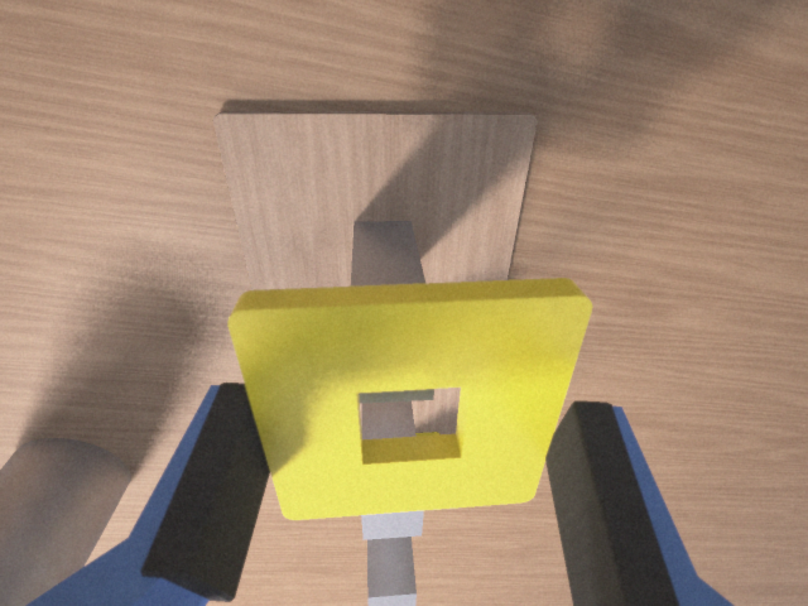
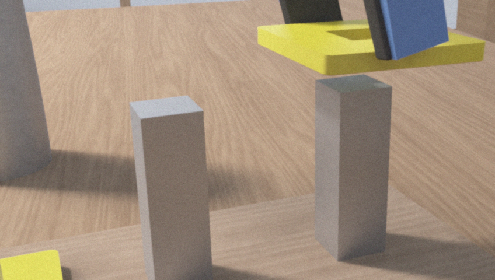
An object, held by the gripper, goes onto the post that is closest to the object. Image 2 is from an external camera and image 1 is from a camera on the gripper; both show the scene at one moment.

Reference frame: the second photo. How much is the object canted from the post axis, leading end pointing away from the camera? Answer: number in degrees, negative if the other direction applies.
-1
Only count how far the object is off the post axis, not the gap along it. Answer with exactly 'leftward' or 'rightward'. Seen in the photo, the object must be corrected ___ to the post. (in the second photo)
leftward
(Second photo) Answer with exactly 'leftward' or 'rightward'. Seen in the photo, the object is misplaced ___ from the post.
rightward
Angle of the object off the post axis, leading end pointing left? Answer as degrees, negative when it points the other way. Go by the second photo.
1
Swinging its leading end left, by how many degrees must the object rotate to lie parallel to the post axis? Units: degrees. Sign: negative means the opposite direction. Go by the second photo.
-1
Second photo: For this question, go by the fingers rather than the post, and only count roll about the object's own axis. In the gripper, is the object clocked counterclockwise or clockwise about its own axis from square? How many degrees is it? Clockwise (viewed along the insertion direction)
1° counterclockwise
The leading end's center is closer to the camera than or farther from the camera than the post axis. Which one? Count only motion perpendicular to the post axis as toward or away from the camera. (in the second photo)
closer
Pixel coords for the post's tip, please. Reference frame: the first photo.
[393, 372]
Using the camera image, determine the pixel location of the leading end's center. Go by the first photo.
[409, 403]
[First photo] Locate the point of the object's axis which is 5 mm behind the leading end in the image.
[412, 425]
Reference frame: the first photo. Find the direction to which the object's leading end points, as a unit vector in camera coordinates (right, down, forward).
[-0.08, -0.54, 0.84]
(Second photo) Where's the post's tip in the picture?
[352, 83]
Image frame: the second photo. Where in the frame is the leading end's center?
[363, 51]
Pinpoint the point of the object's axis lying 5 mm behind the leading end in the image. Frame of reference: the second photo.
[363, 35]
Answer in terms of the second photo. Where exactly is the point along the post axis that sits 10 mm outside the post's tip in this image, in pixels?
[353, 51]
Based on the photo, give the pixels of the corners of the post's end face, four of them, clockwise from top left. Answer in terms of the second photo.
[315, 80], [363, 74], [392, 86], [340, 93]
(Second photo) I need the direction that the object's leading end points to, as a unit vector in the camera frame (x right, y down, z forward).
[0.01, 0.95, 0.32]
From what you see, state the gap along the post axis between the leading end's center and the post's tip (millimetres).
10.3
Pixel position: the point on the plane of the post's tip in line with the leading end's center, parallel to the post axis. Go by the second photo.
[362, 84]
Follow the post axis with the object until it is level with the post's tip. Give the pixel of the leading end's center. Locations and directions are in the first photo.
[405, 364]
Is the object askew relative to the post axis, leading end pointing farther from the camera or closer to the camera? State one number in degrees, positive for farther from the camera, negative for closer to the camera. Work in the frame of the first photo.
1
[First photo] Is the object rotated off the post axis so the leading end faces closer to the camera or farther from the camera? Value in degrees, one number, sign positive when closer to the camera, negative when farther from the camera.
-1
